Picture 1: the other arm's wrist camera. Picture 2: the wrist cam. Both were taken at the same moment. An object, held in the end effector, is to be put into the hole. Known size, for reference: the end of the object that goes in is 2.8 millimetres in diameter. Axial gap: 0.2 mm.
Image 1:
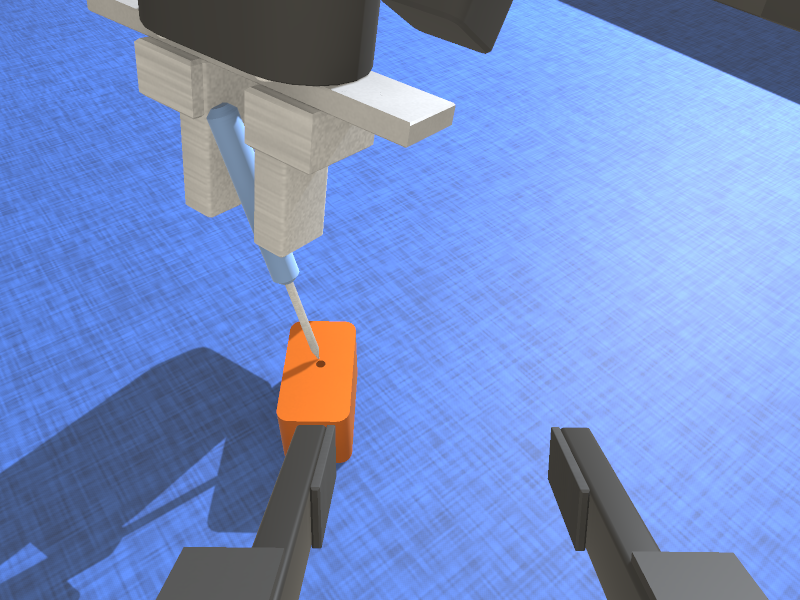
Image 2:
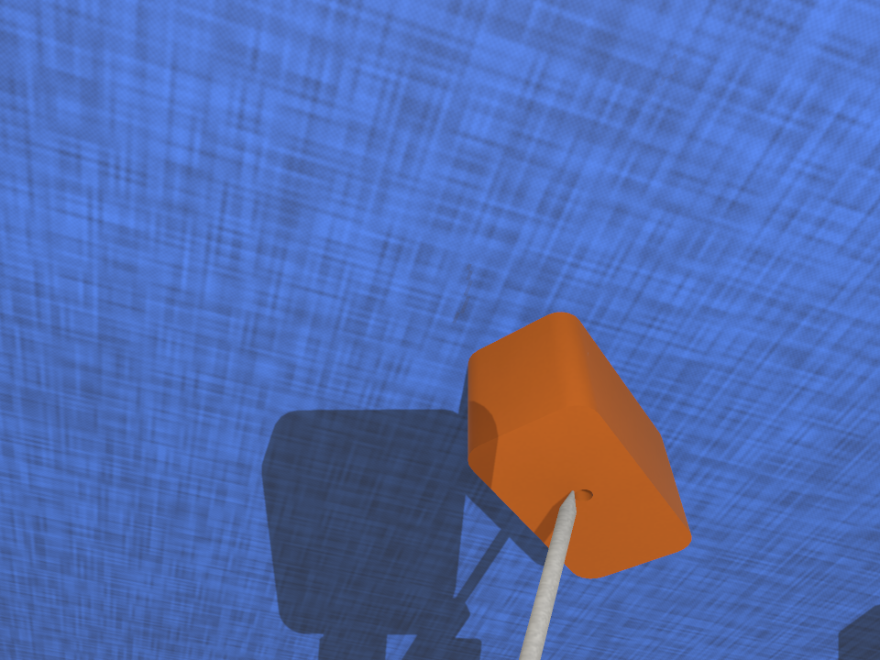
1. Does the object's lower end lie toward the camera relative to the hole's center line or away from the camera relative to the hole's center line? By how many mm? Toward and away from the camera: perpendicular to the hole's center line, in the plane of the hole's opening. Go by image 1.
Away, 2 mm
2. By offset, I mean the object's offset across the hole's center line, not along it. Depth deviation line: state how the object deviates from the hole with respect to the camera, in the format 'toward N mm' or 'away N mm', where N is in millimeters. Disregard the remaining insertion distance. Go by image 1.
away 2 mm
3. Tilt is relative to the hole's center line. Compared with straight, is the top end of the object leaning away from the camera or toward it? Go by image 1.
Away
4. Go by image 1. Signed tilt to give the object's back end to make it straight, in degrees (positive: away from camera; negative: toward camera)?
-13°
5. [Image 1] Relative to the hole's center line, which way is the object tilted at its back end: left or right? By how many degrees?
Left, 13 degrees
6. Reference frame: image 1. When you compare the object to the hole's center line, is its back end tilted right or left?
Left
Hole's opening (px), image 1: [320, 363]
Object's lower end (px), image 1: [318, 358]
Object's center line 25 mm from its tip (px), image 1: [295, 300]
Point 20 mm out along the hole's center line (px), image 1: [316, 324]
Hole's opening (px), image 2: [583, 495]
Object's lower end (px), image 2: [572, 491]
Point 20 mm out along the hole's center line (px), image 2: [601, 603]
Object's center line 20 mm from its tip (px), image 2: [546, 592]
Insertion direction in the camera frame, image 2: [0.03, -0.61, 0.79]
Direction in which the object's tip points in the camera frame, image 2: [0.34, -0.58, 0.75]
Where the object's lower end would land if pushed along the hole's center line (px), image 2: [572, 490]
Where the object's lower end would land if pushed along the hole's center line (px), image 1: [318, 359]
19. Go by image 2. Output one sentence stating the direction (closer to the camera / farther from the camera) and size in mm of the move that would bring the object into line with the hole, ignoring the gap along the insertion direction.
Move it 2 mm farther from the camera.
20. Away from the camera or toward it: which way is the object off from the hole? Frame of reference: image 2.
toward
